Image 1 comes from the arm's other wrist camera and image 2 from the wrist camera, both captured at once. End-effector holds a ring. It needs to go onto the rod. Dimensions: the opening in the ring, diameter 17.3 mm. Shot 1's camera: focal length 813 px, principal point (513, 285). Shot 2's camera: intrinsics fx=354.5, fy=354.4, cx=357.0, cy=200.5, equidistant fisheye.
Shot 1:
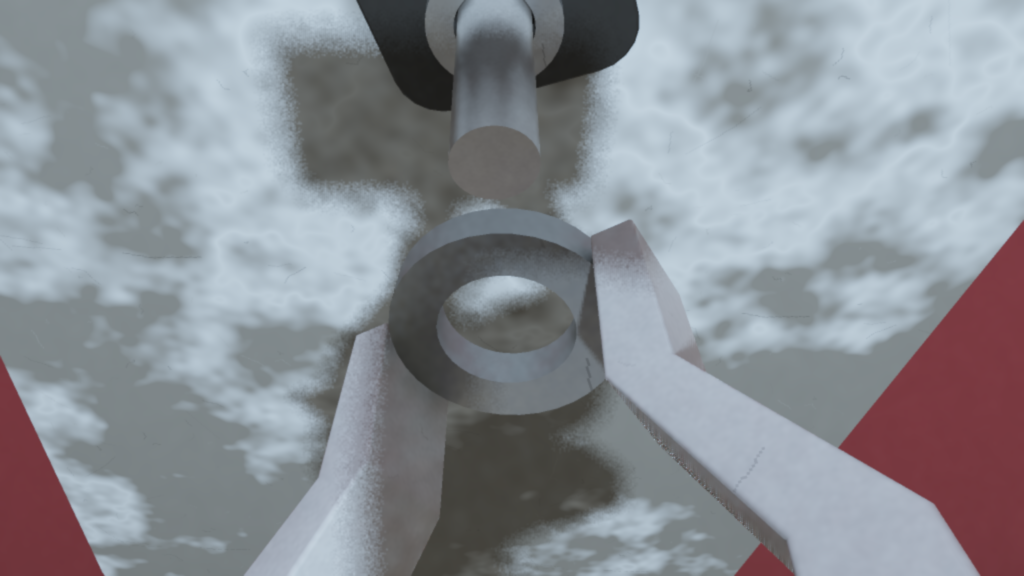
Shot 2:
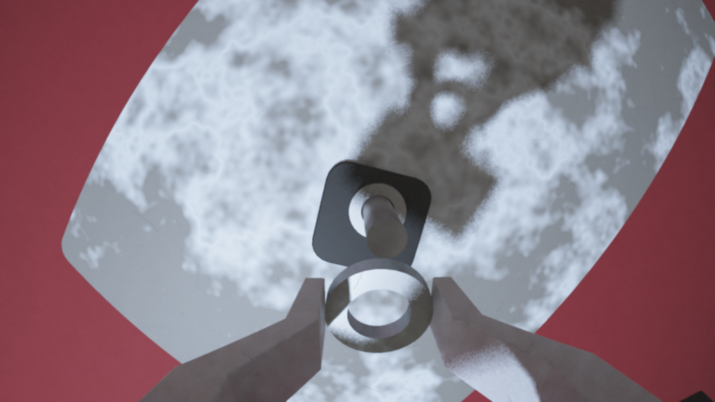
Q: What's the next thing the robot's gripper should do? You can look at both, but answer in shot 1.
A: Swing the ring's back end 4° right and 9° away from the camera, pivoting on its leading end. Move the ring 2 mm left and 9 mm away from the camera. Then guide it straight on.
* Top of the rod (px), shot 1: (494, 164)
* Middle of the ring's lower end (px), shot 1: (509, 303)
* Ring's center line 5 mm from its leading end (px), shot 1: (506, 328)
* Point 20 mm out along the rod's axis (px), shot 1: (494, 245)
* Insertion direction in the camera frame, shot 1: [-0.02, -0.72, 0.69]
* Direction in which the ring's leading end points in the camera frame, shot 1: [0.05, -0.61, 0.79]
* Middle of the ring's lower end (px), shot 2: (378, 302)
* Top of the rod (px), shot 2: (387, 238)
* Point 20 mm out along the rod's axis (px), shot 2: (393, 256)
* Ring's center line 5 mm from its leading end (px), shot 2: (379, 313)
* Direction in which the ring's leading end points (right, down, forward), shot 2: [0.00, -0.35, 0.93]
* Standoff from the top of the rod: 40 mm
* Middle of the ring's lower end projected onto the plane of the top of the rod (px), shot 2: (370, 254)
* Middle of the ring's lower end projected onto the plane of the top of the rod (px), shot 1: (506, 121)
